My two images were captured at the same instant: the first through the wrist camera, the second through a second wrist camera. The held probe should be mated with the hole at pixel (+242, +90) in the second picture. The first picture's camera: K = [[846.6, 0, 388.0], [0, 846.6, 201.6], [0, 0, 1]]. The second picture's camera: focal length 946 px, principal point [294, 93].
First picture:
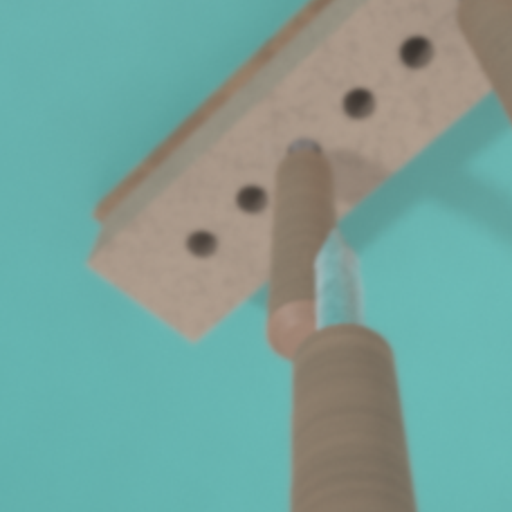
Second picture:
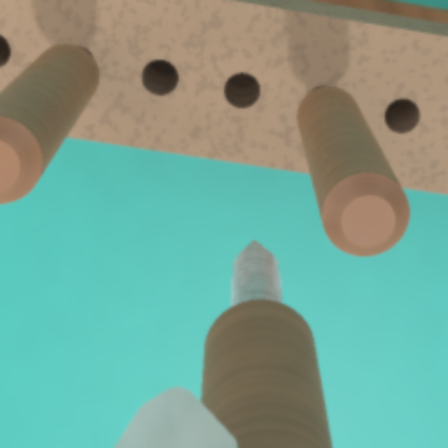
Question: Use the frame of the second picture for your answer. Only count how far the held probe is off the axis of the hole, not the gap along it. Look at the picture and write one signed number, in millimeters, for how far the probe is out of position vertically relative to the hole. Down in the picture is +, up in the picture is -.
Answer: +7 mm
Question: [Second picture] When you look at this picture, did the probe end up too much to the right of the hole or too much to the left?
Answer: right
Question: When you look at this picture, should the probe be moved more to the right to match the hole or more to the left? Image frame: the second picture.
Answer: left
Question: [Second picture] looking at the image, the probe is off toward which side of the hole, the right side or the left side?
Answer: the right side
